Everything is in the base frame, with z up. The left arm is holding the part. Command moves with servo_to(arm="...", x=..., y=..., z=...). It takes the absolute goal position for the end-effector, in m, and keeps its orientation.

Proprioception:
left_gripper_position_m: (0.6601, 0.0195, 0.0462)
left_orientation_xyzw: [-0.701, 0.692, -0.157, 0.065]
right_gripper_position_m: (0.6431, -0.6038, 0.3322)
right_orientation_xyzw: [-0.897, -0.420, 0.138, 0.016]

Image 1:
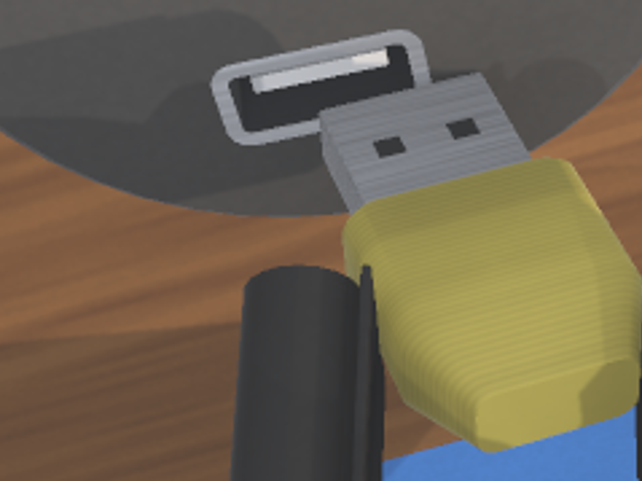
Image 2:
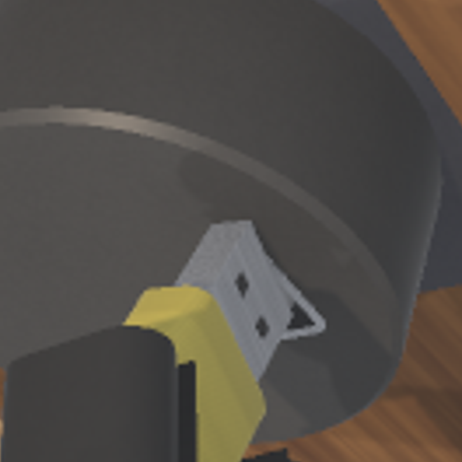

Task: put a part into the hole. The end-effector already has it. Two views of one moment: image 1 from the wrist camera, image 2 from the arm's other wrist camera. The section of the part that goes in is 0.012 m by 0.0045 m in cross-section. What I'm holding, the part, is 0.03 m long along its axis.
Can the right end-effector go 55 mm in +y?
servo_to(arm="right", x=0.6431, y=-0.5488, z=0.3322)
